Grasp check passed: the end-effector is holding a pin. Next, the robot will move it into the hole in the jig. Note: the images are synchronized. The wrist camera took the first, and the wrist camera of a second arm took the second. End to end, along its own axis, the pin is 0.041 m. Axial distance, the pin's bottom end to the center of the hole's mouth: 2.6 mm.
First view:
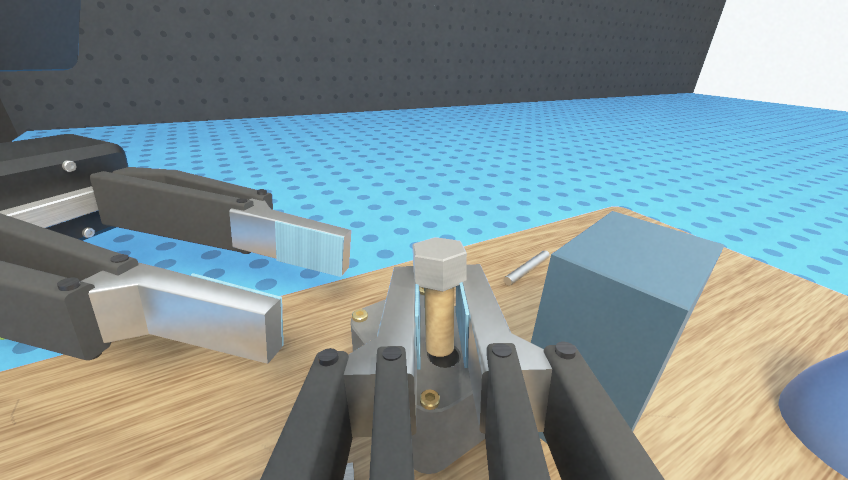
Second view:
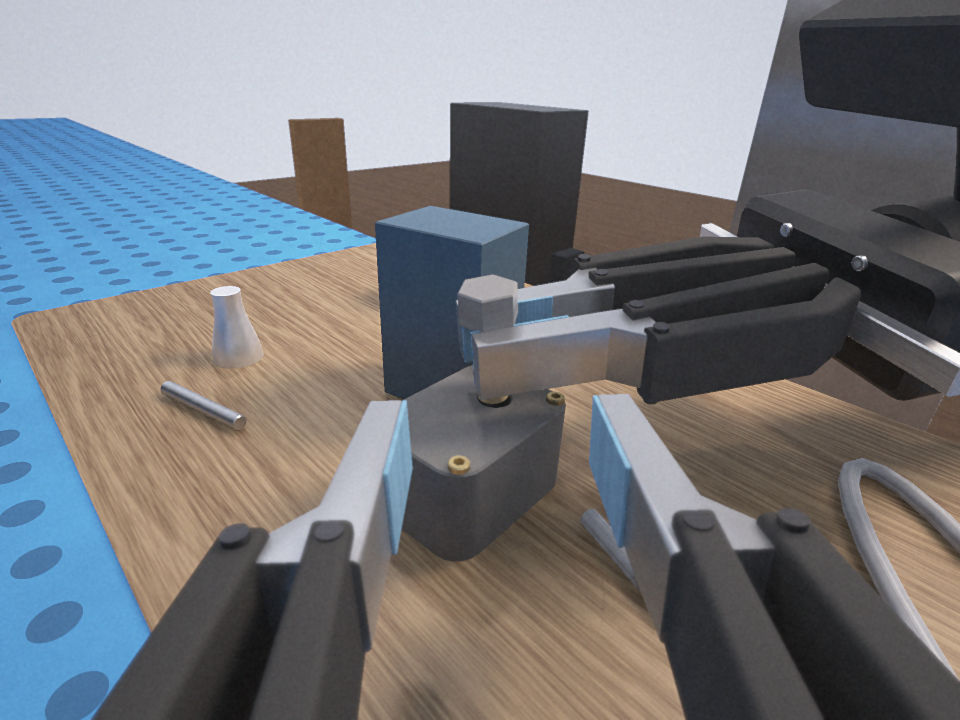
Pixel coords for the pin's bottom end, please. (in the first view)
(439, 347)
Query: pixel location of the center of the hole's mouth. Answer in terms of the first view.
(443, 354)
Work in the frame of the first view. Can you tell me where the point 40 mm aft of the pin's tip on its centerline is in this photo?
(438, 251)
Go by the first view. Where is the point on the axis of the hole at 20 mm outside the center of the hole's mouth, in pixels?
(447, 313)
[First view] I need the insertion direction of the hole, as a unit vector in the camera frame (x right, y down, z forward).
[-0.03, 0.88, 0.48]
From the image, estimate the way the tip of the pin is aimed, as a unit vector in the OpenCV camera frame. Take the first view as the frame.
[0.03, 0.92, 0.38]
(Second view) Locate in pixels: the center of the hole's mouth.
(494, 397)
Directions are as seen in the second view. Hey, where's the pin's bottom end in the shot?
(493, 394)
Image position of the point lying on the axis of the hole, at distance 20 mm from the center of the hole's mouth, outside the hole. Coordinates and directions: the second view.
(497, 347)
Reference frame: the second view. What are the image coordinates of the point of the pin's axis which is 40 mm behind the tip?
(487, 291)
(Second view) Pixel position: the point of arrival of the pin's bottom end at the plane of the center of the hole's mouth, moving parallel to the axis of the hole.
(492, 400)
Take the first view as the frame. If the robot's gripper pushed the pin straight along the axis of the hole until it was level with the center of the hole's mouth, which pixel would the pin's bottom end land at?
(439, 352)
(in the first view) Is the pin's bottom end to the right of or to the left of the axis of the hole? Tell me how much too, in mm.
Left, 1.8 mm
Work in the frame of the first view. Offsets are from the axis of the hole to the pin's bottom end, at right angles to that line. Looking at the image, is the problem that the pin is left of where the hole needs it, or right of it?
It's left of it.
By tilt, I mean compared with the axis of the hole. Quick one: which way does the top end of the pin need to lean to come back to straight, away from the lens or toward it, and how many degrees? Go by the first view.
Toward the lens, 6°
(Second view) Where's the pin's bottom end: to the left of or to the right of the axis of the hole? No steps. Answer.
Left
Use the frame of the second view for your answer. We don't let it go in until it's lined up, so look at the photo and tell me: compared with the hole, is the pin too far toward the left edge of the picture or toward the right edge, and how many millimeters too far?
Toward the left edge, 0.7 mm
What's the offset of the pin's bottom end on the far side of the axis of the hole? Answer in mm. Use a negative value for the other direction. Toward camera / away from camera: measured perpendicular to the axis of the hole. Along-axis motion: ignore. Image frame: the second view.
-1.9
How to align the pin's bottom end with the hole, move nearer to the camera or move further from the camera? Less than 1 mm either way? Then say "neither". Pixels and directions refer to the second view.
Further
